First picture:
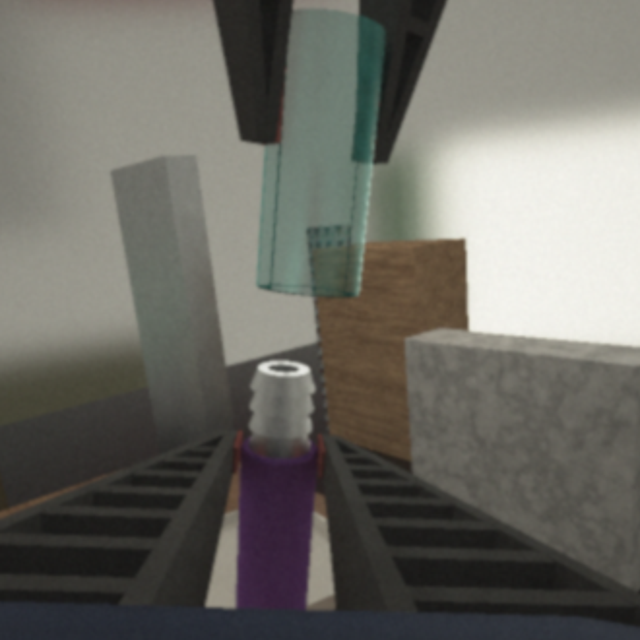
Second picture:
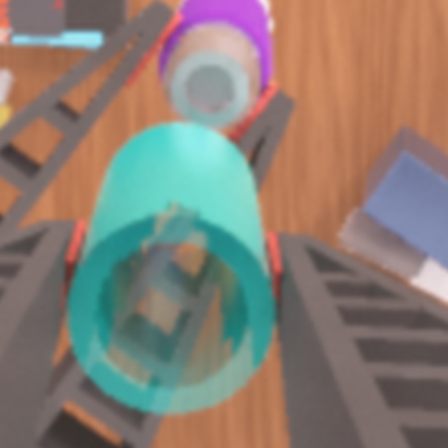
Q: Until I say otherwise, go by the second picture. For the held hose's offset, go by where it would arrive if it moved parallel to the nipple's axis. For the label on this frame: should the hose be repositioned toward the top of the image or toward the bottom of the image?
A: Top
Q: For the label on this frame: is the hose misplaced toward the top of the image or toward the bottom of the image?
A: Bottom
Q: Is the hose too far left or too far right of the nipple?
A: left
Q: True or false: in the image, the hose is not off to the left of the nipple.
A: False
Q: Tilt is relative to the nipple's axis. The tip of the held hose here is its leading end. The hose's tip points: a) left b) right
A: a
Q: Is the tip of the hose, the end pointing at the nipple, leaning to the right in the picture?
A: No
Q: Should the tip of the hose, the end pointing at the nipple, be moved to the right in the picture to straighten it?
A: Yes
